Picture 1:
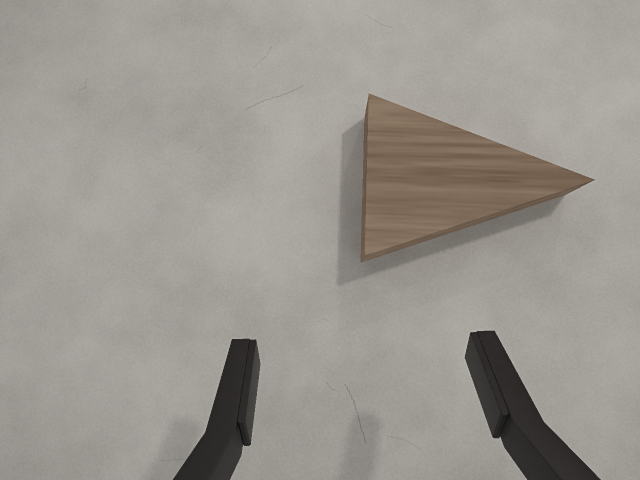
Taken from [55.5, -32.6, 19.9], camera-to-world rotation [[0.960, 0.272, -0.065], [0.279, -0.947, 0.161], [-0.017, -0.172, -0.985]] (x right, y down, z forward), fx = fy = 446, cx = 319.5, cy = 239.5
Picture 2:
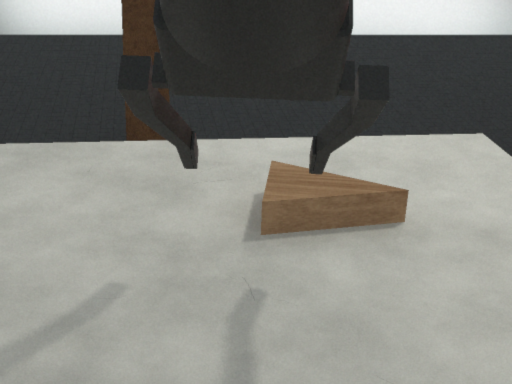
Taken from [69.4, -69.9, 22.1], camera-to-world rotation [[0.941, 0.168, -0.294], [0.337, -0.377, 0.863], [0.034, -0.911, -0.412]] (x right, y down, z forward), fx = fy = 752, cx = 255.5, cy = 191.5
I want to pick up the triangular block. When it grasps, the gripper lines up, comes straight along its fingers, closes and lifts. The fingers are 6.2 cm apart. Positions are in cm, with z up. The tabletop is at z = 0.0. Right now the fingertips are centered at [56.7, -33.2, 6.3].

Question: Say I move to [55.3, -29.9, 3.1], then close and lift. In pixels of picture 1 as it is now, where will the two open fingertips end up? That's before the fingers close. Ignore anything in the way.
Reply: [261, 250] and [423, 244]

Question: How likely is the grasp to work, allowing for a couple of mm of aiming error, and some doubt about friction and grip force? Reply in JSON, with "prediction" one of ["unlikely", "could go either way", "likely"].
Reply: {"prediction": "unlikely"}

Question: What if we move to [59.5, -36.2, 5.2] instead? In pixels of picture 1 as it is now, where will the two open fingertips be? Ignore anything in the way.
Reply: [321, 474] and [523, 468]

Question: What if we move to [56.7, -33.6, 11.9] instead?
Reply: [202, 397] and [561, 386]

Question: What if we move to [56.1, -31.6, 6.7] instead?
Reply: [252, 294] and [462, 287]

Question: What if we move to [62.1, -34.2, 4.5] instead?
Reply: [413, 426] and [605, 420]
